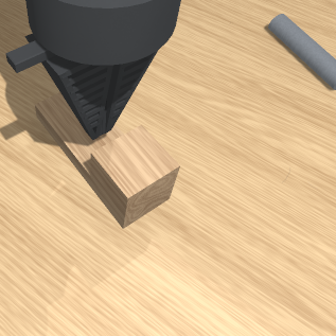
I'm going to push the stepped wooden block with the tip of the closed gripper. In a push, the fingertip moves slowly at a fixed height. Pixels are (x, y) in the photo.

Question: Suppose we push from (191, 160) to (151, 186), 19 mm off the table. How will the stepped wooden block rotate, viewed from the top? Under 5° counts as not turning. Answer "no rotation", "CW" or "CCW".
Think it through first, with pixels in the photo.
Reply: In the photo, it goes mostly left.
The center of mass is at (110, 156).
The push's line passes below the center of mass.
Pushing left, below the center of mass, turns it clockwise.
Answer: CW
